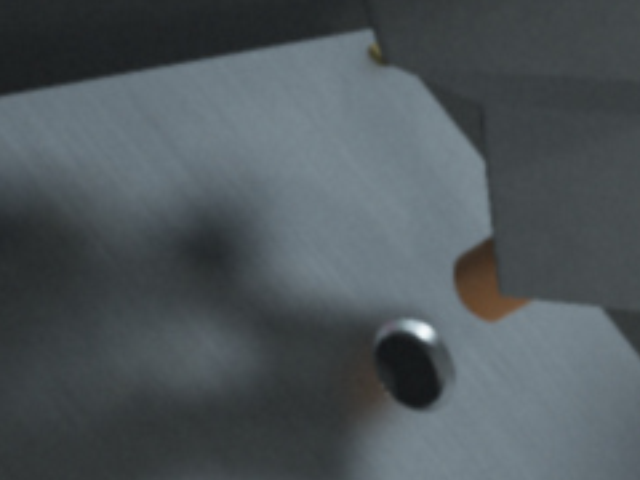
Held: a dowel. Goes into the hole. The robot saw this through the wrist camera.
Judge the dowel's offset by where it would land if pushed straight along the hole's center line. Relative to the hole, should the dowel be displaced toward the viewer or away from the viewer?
Toward the viewer
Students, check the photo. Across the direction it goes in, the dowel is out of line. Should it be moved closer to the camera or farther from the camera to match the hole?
Closer
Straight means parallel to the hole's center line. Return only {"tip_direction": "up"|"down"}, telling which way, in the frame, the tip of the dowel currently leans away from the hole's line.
{"tip_direction": "up"}
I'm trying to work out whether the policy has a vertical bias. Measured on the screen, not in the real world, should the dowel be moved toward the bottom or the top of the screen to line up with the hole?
Bottom
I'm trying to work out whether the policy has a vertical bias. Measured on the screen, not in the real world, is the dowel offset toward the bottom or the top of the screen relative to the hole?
Top
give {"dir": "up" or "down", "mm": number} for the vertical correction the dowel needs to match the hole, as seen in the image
{"dir": "down", "mm": 3.0}
